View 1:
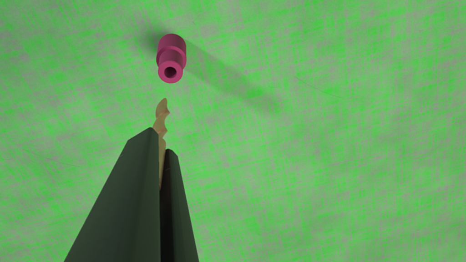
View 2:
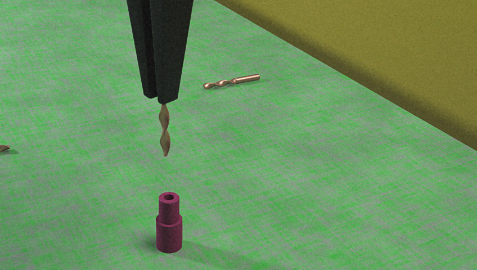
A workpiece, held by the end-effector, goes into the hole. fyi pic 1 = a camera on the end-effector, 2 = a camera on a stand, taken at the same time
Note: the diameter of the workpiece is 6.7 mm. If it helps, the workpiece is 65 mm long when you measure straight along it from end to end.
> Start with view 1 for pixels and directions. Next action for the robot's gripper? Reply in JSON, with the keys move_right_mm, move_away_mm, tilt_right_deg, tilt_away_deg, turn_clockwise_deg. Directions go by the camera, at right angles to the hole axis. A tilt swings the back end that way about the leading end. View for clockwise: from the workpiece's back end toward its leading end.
{"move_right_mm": 1.9, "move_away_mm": -1.6, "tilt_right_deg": 2, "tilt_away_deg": 2, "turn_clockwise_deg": 0}
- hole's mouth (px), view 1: (170, 72)
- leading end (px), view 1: (164, 103)
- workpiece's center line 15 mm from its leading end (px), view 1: (161, 118)
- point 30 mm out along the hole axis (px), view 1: (168, 98)
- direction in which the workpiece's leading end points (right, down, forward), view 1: [-0.08, -0.50, 0.86]
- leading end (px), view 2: (165, 154)
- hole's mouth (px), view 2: (168, 197)
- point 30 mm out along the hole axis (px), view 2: (168, 157)
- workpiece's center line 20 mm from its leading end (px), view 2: (164, 125)
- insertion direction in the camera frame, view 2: [-0.04, 0.89, 0.46]
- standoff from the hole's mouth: 33.3 mm
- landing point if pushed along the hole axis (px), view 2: (166, 198)
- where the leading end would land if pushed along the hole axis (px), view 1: (166, 74)
